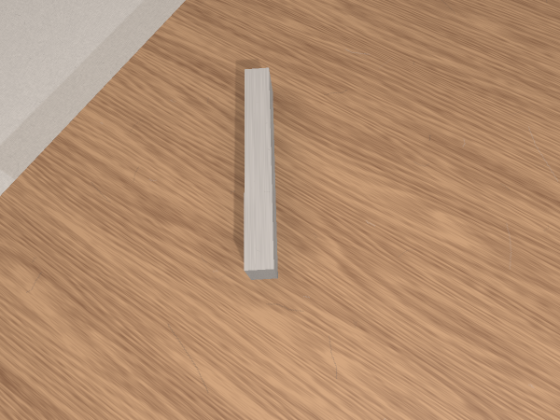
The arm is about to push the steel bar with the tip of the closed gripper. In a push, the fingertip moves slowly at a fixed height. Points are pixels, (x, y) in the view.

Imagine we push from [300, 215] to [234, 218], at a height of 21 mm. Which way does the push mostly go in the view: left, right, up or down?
left

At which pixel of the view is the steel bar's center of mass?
[260, 168]

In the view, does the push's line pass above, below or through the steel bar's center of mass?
Below it

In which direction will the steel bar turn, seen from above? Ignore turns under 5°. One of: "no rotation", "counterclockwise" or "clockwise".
clockwise
